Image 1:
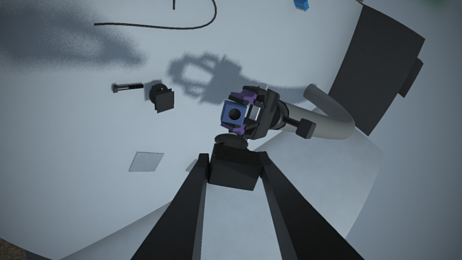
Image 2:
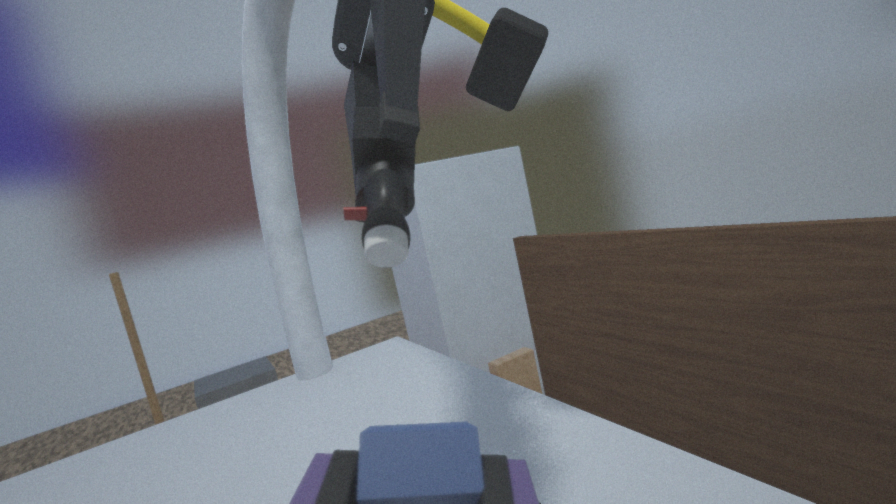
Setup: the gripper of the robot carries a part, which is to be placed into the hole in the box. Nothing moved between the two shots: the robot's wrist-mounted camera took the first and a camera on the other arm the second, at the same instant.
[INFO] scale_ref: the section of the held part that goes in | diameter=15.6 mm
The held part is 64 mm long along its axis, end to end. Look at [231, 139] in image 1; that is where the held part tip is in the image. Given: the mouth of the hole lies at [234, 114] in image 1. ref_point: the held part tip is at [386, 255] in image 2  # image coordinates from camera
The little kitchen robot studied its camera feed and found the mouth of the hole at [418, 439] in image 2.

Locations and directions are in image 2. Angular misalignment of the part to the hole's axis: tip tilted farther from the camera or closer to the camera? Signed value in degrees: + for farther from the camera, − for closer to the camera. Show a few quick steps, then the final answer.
Tip at [386, 255]
50 mm back along its center line: [384, 162]
If it were straight, that would be at [387, 160]
The difference has a component of 2.2 px farther from the camera
At about 1.82 px/mm, that's 2.2 / 1.82 = 1.2 mm
Its rear end leans asin(1.2 / 50) = 1° that way, so its tip points closer to the camera
Answer: -1
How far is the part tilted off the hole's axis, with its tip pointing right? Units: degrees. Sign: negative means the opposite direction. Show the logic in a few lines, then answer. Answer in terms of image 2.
Tip at [386, 255]
50 mm back along its center line: [384, 162]
If it were straight, that would be at [387, 160]
The difference has a component of 2.5 px left
At about 2.4 px/mm, that's 2.5 / 2.4 = 1.0 mm
Its rear end leans asin(1.0 / 50) = 1° that way, so its tip points right
Answer: 1
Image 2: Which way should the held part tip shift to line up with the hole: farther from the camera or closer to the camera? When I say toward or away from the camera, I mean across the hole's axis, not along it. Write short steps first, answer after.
Image 2: tip at [386, 255], hole at [418, 439]
Image 1: tip at [231, 139], hole at [234, 114]
Let g be the gap along the axis, d the offset away from image 2's camera, and s the offset to the right in image 2
s ≈ -9.0 mm
In image 2 it looks 61.3 mm out along the axis: 0.96 g - 0.28 d - 0.01 s = 61.3
In image 1 it looks -10.8 mm across the axis (right is positive): -0.85 d + 0.52 s = -10.8
Solving: g = 65.9 mm, d = 7.2 mm
Answer: Closer
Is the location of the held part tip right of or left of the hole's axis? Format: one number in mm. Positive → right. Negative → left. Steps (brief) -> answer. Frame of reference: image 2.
Tip at [386, 255], hole at [418, 439]
Gap along the axis ≈ 65.7 mm
Pushed straight in, it lands at [384, 448]
Its miss has a component of 34.1 px left
Scale that way ≈ 3.8 px/mm
Offset = 34.1 / 3.8 = 9.0 mm
Answer: -9.0
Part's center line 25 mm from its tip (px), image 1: [232, 150]
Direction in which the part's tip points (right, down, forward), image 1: [-0.04, -0.37, 0.93]
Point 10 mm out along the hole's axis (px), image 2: [417, 401]
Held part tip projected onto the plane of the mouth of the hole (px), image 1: [227, 119]
